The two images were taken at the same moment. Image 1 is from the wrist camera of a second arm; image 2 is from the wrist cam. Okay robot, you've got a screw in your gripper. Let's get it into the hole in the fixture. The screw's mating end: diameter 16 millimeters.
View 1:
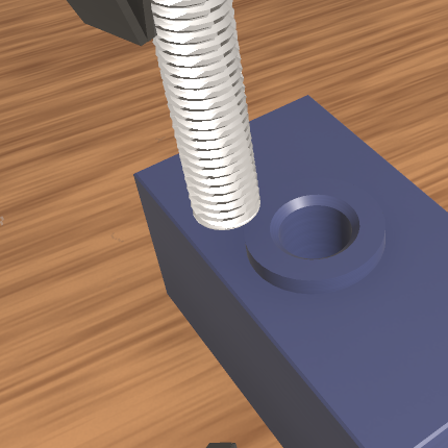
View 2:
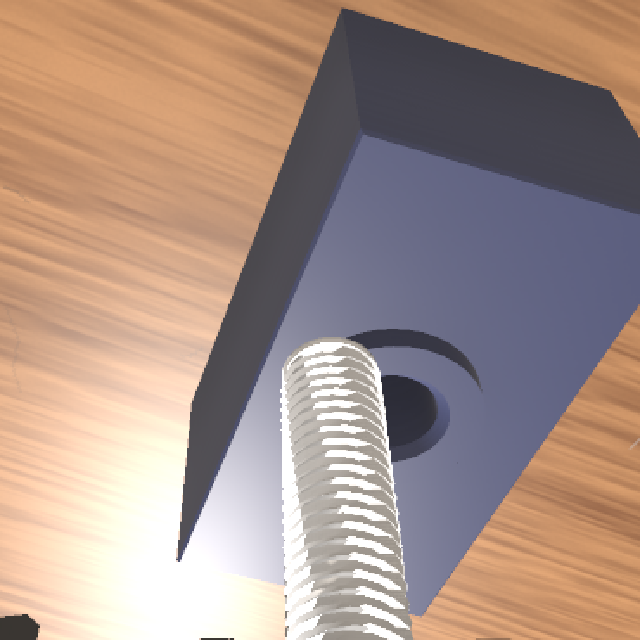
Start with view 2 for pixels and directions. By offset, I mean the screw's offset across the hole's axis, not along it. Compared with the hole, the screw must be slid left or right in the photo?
Right
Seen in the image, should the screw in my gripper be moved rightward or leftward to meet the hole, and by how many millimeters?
Rightward, 9 mm
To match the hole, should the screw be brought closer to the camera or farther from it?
Farther
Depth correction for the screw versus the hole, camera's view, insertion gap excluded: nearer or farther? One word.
farther
